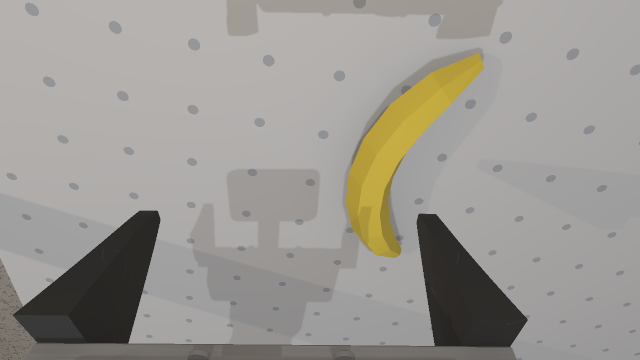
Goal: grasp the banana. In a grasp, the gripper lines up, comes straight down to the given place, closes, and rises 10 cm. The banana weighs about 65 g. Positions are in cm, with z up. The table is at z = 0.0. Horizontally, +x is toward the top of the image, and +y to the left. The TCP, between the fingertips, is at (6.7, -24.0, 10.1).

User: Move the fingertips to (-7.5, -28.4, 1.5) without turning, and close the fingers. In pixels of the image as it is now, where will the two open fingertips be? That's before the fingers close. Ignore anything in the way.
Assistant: (301, 268) and (423, 269)

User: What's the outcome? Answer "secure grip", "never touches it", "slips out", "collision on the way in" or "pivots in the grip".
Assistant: never touches it

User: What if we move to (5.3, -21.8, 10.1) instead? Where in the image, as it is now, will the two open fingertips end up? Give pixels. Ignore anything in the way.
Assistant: (111, 240) and (354, 243)

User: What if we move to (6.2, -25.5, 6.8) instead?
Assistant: (220, 170) and (434, 173)

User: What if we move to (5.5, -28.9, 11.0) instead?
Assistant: (295, 256) and (552, 259)

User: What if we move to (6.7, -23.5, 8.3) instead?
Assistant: (162, 184) and (398, 187)
